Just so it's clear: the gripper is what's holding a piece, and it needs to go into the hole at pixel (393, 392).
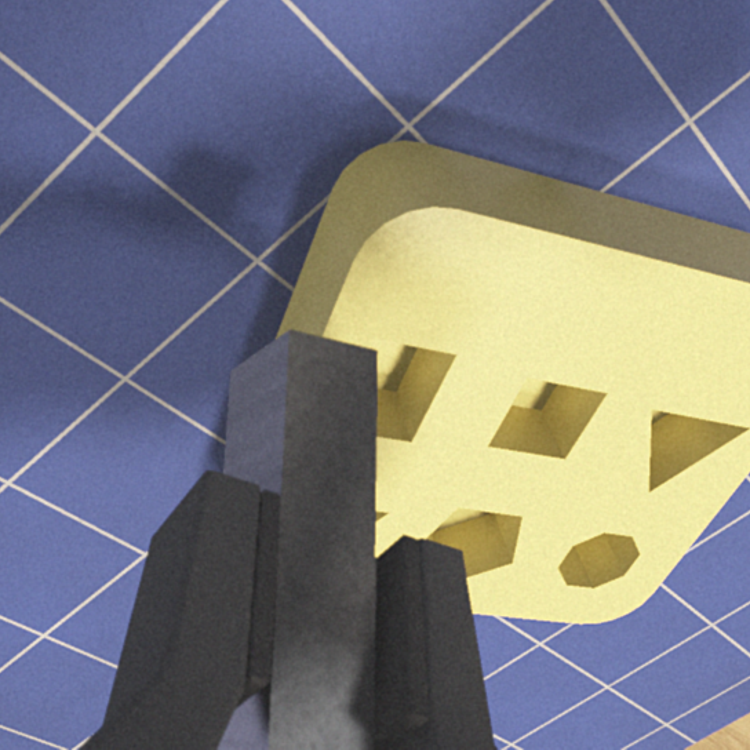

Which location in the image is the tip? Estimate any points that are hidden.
(302, 358)
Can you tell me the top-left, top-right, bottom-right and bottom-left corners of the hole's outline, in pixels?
(372, 337), (457, 354), (411, 442), (331, 429)
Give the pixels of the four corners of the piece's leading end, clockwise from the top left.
(230, 368), (289, 327), (378, 348), (313, 385)
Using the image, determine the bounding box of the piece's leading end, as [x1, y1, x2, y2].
[230, 327, 378, 385]
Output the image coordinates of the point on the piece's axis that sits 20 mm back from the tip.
(295, 508)
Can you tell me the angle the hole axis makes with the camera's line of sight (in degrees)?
42.2
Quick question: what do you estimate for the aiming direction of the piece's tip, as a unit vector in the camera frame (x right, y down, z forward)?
[0.02, -0.93, 0.37]
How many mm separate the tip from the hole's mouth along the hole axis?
20 mm
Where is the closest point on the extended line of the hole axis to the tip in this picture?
(419, 479)
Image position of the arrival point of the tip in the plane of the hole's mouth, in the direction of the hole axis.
(286, 275)
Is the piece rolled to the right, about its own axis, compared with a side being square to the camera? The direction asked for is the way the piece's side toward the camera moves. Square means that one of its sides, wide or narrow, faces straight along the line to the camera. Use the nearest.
yes
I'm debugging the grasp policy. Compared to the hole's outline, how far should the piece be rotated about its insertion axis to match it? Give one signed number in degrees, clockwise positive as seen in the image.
-8.0°
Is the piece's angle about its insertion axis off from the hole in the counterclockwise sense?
No.
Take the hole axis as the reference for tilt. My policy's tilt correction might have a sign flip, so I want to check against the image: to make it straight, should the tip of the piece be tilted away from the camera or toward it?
The tip should be tilted away from the camera.
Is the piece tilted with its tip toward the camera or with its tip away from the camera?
It's tilted 29.3° with its tip toward the camera.
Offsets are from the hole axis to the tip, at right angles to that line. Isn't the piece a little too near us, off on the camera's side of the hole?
Yes
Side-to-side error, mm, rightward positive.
-12 mm
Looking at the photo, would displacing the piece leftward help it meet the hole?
No
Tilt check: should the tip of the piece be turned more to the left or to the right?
left
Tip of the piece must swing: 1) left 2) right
1
